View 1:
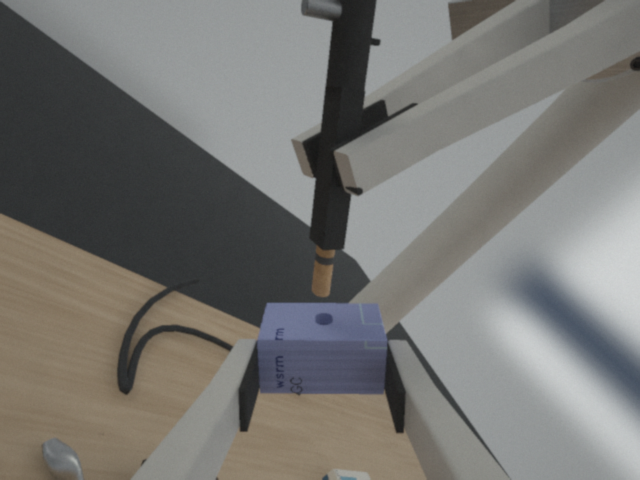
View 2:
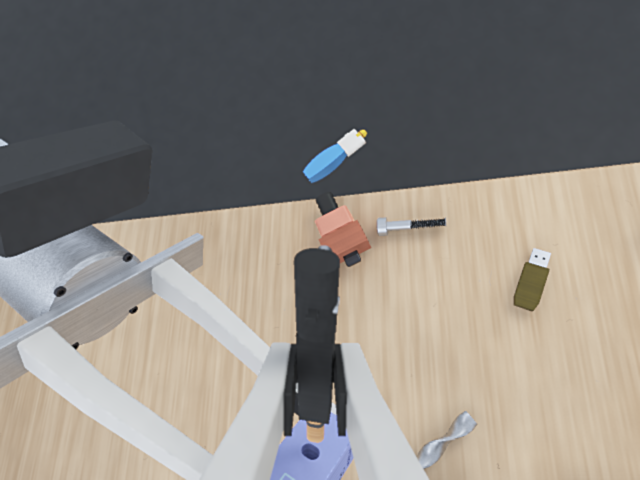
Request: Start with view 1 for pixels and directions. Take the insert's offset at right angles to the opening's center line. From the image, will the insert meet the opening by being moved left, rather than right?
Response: No
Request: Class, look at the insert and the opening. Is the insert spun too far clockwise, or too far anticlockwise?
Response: anticlockwise
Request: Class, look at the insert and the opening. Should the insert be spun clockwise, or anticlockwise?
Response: clockwise
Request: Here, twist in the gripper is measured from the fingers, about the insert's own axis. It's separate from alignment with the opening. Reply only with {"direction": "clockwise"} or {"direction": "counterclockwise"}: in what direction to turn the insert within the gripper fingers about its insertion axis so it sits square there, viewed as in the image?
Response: {"direction": "counterclockwise"}
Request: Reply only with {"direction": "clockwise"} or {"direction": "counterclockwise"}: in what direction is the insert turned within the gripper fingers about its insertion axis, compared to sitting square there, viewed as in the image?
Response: {"direction": "clockwise"}
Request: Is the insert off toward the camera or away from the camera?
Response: away from the camera
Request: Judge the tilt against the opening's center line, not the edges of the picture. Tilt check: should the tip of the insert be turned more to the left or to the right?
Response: right
